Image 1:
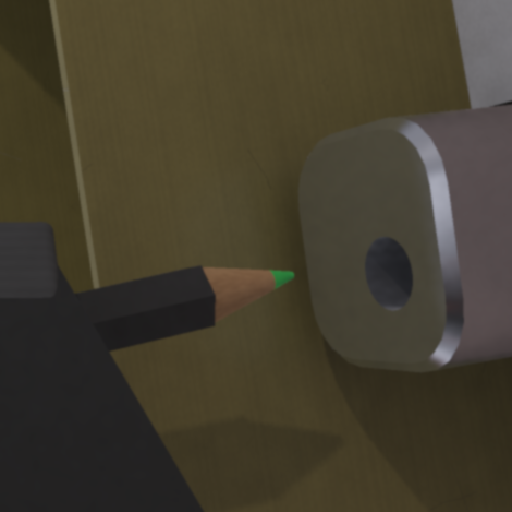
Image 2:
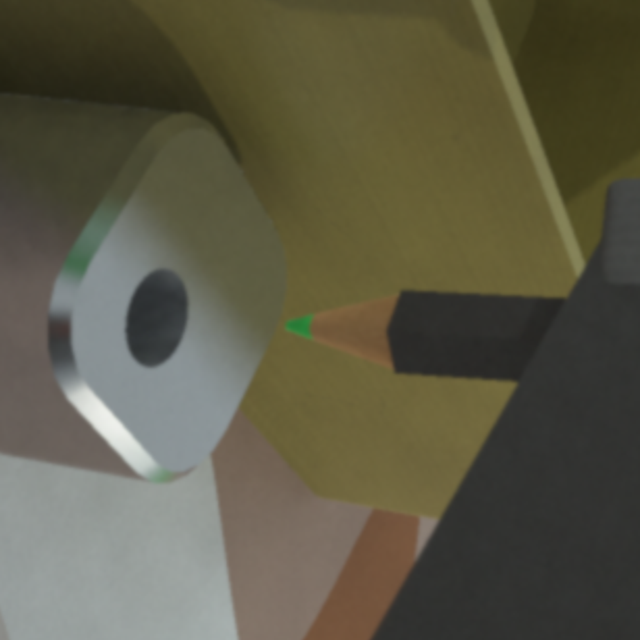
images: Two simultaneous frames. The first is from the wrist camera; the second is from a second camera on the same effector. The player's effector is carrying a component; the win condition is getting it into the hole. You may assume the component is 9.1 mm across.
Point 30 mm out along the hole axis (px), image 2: (436, 359)
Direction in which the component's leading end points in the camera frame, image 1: [0.96, -0.21, 0.21]
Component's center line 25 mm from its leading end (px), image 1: (116, 316)

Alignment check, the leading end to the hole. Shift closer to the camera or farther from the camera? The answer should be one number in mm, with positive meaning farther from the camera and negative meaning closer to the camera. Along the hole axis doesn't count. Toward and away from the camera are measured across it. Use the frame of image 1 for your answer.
-2.1

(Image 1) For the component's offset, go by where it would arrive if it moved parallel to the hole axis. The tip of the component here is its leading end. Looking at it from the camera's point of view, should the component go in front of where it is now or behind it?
front
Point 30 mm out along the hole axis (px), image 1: (182, 304)
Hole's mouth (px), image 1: (388, 273)
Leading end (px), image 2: (287, 325)
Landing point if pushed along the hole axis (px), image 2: (174, 308)

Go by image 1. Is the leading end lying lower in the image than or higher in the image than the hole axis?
Higher

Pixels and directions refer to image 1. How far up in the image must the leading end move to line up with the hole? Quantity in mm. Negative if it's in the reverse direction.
-1.7

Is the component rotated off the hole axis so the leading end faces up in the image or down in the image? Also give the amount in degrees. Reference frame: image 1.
Up, 4°

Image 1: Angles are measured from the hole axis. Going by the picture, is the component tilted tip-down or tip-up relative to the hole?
tip-up
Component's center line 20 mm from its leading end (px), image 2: (474, 336)
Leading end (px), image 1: (292, 275)
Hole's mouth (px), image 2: (157, 317)
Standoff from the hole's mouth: 12.8 mm

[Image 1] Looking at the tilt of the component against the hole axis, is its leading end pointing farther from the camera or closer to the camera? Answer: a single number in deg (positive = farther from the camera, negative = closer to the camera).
-3

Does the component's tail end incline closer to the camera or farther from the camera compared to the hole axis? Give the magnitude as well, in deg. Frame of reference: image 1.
Farther, 3°
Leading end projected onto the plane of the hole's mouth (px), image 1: (376, 262)
